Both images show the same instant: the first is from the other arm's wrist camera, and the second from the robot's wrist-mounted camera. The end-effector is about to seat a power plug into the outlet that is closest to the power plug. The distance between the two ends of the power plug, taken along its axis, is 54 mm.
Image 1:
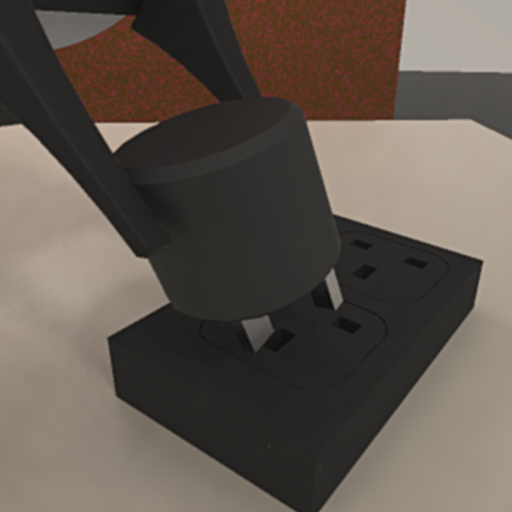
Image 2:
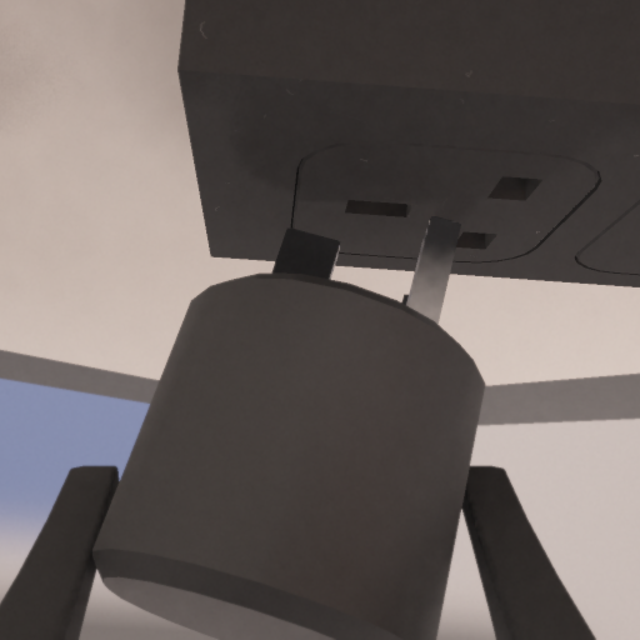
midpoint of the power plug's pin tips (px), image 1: (276, 322)
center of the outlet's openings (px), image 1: (295, 326)
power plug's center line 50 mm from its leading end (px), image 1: (207, 145)
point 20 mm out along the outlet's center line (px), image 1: (297, 263)
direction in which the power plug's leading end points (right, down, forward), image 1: [0.24, 0.84, 0.49]
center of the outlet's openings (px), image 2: (428, 212)
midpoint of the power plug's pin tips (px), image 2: (363, 252)
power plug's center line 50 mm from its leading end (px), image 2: (261, 600)
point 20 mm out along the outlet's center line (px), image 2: (426, 345)
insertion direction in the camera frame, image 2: [0.06, -0.96, 0.28]
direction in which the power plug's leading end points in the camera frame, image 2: [0.28, -0.84, 0.47]
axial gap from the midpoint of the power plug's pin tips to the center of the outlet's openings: 6.8 mm
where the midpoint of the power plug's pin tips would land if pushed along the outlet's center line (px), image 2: (365, 209)
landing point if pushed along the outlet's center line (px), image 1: (275, 343)
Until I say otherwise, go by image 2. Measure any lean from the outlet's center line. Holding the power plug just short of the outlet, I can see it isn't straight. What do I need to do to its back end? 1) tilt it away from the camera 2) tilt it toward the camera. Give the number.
1
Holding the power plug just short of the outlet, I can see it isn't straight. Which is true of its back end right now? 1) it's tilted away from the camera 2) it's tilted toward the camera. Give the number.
2
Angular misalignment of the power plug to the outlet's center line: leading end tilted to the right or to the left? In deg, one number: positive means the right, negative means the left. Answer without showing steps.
11.2
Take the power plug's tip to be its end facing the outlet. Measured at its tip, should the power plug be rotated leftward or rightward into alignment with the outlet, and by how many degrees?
Leftward, 11.2°
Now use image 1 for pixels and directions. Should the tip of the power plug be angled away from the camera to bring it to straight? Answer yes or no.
no
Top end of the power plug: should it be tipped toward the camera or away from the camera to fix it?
away
